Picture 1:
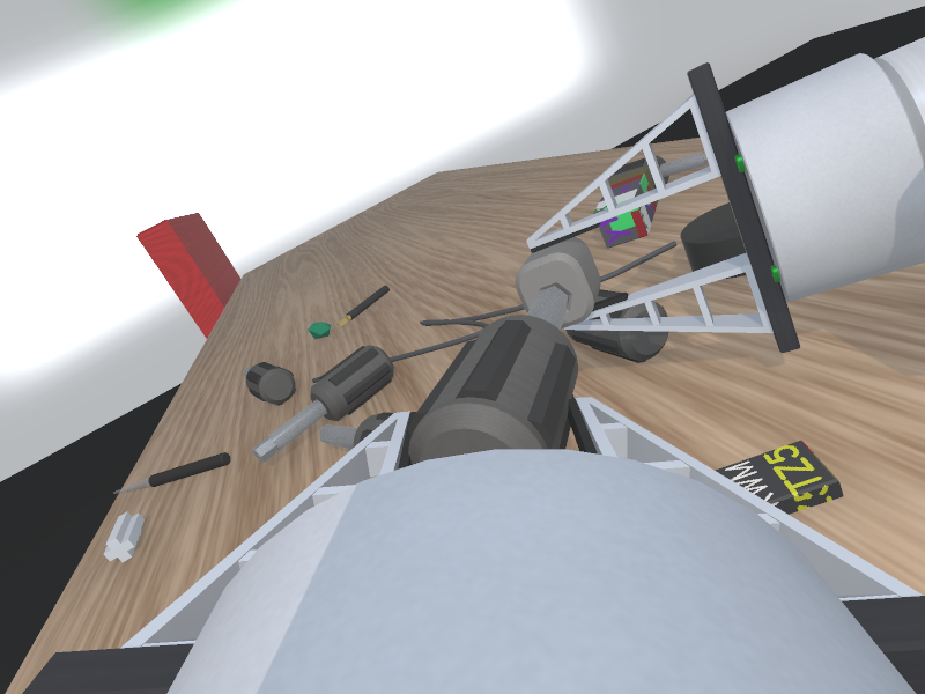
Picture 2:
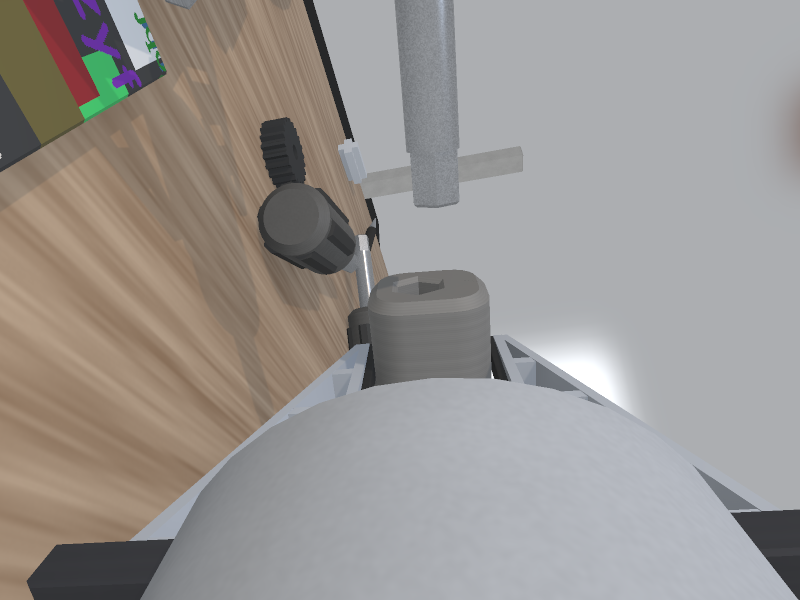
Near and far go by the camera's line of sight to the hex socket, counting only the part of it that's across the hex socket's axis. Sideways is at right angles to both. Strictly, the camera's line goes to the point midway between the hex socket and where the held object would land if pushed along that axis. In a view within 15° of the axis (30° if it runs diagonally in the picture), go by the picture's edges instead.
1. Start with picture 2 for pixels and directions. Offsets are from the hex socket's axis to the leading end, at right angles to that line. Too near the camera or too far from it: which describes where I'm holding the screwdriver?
Too near the camera.

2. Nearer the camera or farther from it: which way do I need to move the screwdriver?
Farther from it.

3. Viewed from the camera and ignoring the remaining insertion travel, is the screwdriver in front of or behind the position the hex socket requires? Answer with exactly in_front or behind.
in_front

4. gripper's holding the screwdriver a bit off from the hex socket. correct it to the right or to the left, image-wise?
to the left
